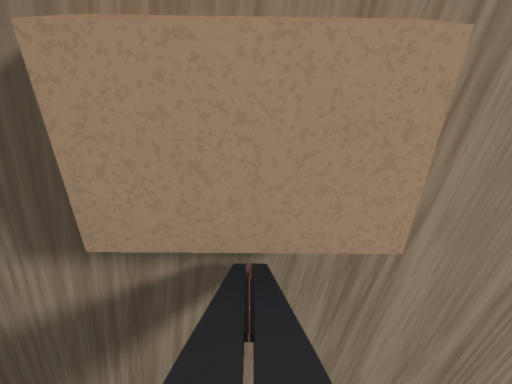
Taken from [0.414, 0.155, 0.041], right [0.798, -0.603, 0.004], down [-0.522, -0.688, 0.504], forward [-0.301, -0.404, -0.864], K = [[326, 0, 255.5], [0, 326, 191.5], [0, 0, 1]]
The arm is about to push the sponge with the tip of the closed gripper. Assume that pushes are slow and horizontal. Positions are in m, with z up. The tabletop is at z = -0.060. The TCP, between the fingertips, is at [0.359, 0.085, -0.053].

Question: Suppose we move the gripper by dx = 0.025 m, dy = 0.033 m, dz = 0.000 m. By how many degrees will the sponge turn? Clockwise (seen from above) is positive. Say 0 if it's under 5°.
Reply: 0
